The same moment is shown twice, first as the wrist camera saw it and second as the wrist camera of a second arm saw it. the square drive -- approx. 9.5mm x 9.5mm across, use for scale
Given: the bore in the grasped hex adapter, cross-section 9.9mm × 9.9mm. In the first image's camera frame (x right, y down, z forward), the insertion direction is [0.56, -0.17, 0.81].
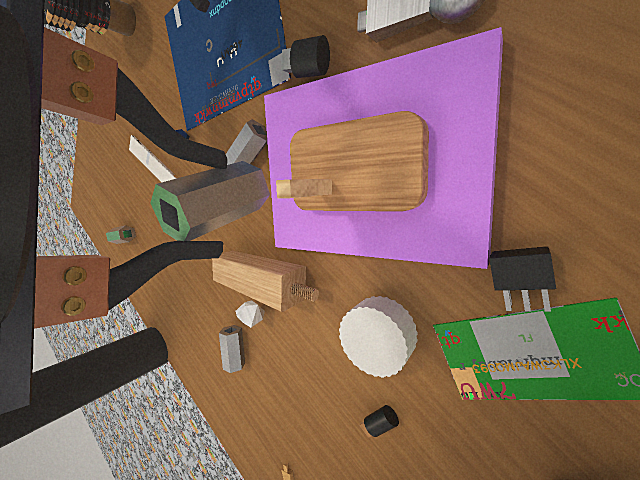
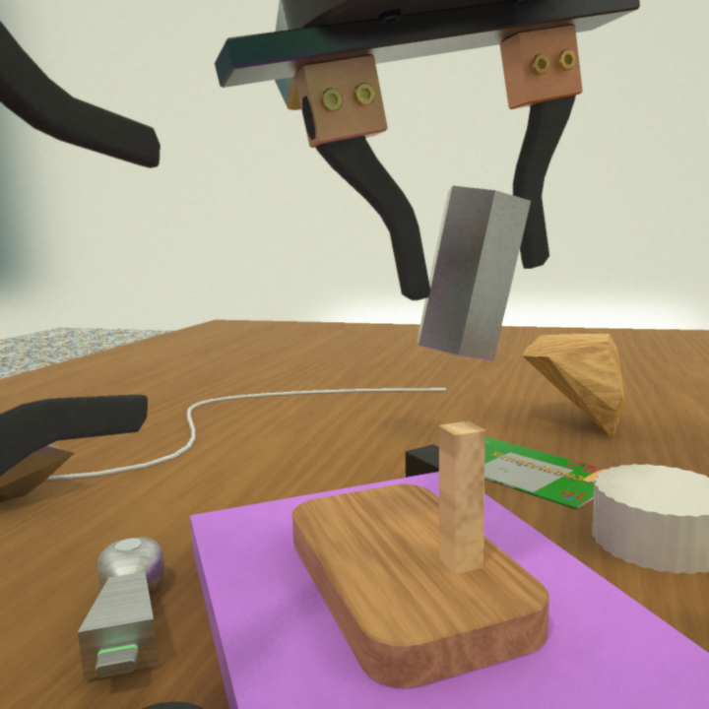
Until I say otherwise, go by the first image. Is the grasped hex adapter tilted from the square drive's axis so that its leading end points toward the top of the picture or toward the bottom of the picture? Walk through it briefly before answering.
Leading end at (251, 185)
30 mm back along its center line: (195, 205)
If it were straight, that would be at (192, 187)
The difference has a component of 18.6 px toward the bottom of the picture
At about 2.68 px/mm, that's 18.6 / 2.68 = 6.9 mm
Its tail end leans asin(6.9 / 30) = 13° that way, so its leading end points toward the top of the picture
=> up
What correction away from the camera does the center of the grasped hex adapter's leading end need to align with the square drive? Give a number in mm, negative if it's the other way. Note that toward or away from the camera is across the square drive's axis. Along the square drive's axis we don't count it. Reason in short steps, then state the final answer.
The first image: leading end at (251, 185), square drive at (283, 189)
The second image: leading end at (453, 350), square drive at (461, 427)
Let g be the gap along the axis, d the offset away from the first image's camera, and s the offset downward in the first image
s ≈ -2.4 mm
In the first image it looks 14.2 mm out along the axis: 0.66 g + 0.75 d + 0.01 s = 14.2
In the second image it looks 20.4 mm out along the axis: 0.95 g - 0.27 d + 0.15 s = 20.4
Solving: g = 21.8 mm, d = -0.2 mm
=> 0.2
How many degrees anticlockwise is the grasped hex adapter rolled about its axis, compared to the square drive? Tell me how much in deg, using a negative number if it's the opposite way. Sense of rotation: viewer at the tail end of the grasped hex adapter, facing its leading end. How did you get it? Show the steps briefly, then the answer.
Across its leading end, its midline runs from (251, 204) to (252, 164)
Matched to the square drive, that would run from (257, 206) to (246, 163)
So it's rolled about 23° clockwise
=> -23
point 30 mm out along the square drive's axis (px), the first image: (238, 191)
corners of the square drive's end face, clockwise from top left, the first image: (275, 180), (289, 179), (291, 198), (277, 198)
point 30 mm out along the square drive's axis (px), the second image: (462, 319)
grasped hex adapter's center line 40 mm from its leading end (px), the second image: (487, 198)
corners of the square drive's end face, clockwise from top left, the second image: (438, 425), (468, 420), (486, 430), (454, 435)
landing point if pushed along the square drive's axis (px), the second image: (453, 429)
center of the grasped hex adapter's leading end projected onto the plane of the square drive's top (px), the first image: (283, 184)
